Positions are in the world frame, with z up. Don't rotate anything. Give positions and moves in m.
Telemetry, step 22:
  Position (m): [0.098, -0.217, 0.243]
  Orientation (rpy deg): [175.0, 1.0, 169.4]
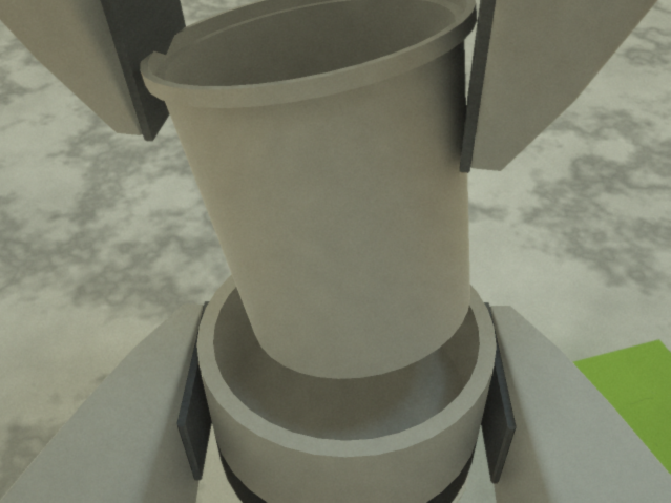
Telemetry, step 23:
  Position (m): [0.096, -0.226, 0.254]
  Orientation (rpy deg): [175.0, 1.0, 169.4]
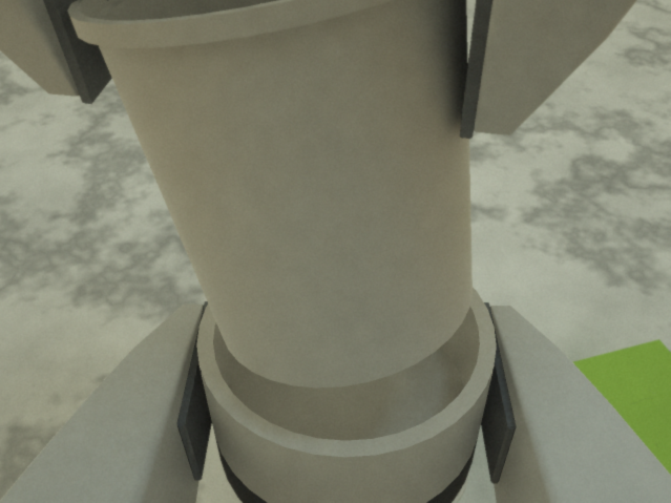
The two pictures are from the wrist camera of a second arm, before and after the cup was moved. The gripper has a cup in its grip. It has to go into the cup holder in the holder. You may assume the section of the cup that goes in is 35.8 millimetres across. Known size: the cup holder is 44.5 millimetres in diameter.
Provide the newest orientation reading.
[175.0, 1.0, 169.4]

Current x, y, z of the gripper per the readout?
[0.096, -0.226, 0.254]

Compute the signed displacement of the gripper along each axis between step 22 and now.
[-0.002, -0.009, 0.011]
